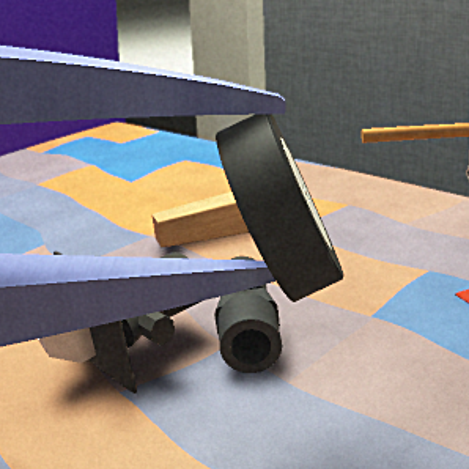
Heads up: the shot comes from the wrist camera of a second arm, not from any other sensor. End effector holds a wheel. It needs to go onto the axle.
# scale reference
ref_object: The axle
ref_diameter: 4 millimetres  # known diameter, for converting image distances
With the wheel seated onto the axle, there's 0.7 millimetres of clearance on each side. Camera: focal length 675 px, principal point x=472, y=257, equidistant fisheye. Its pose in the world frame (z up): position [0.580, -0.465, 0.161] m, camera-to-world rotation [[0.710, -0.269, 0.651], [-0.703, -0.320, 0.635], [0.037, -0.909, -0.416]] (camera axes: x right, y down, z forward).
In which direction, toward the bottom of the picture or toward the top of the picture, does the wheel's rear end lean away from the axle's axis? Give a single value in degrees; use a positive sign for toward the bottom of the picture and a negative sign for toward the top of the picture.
20
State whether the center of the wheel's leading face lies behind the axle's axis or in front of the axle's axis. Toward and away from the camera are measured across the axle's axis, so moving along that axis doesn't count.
Behind
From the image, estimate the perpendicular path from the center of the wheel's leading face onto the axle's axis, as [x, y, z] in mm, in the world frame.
[-1.9, -4.0, 17.3]
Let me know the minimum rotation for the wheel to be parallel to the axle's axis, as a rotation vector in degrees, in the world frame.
[9, 19, 1]
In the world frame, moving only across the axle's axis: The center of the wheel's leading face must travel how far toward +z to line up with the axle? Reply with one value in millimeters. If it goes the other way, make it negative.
17.3
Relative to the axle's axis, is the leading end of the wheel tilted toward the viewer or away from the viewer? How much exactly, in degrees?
Toward, 7°
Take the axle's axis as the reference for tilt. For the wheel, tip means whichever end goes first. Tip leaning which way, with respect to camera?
Toward the camera.
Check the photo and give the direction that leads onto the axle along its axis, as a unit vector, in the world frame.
[0.91, -0.42, 0.00]
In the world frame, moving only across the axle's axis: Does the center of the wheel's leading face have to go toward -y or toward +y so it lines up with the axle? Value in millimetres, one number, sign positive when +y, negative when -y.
-4.0
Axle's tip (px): x=362, y=136
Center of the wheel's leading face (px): x=306, y=193
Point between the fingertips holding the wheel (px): x=281, y=190
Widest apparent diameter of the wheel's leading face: 186 px
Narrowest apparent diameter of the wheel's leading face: 8 px
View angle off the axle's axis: 80°
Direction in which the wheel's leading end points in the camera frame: [0.90, -0.42, 0.14]
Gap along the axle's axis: 16.5 mm
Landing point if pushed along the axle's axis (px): x=360, y=188
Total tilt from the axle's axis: 21°
